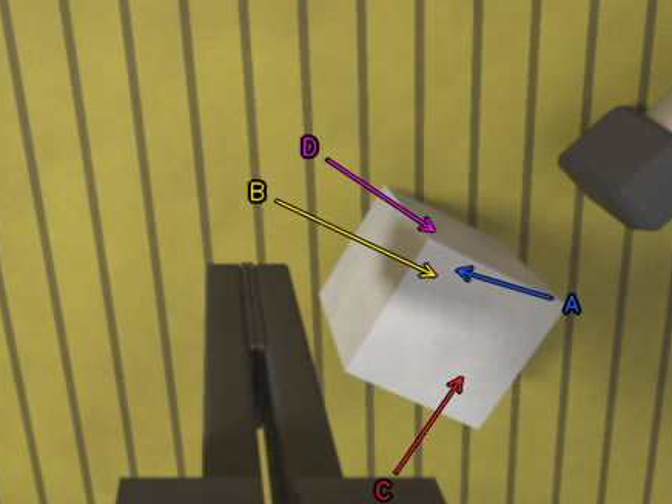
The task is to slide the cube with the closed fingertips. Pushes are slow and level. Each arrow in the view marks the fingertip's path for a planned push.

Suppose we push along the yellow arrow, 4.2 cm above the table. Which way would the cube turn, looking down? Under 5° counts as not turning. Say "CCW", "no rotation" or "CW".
CW
